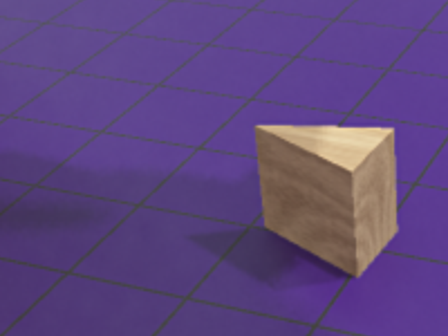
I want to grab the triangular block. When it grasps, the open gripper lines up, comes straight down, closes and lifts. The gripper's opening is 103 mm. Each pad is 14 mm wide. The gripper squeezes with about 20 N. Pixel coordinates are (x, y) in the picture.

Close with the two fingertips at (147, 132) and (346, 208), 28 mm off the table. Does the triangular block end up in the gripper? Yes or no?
No
